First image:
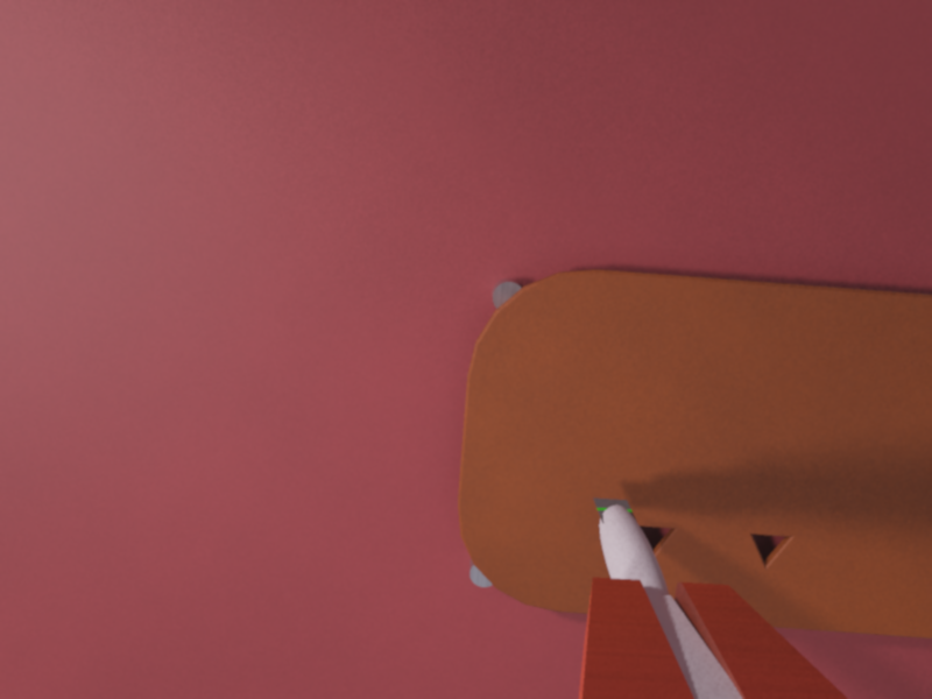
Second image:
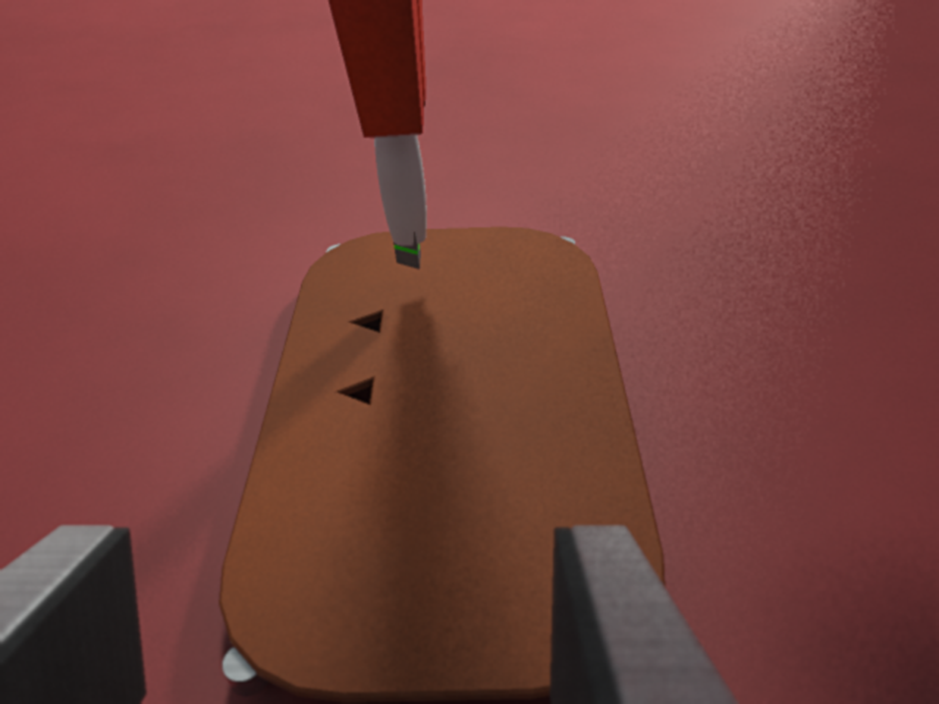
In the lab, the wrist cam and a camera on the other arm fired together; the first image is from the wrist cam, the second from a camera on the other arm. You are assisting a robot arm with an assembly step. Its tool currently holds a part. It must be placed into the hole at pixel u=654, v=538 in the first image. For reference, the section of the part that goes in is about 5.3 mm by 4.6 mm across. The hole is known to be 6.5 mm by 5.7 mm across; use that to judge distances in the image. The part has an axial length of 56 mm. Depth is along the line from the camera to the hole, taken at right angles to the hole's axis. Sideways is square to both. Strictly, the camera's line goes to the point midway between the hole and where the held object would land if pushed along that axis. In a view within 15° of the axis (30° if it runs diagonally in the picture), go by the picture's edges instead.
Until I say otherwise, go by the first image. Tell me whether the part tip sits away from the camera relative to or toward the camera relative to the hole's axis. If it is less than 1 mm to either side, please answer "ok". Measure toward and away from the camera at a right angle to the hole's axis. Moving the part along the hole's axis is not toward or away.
toward

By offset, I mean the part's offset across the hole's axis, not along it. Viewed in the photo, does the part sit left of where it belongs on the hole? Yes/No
Yes

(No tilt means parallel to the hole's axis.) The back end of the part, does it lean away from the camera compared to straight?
Yes
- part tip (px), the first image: (608, 507)
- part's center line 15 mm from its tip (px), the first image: (628, 557)
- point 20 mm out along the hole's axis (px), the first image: (685, 604)
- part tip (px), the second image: (412, 262)
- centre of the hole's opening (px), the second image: (370, 321)
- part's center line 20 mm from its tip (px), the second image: (399, 166)
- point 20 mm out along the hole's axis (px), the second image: (357, 226)
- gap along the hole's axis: 6.3 mm
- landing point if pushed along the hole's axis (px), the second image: (415, 290)
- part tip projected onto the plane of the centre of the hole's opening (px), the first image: (602, 490)
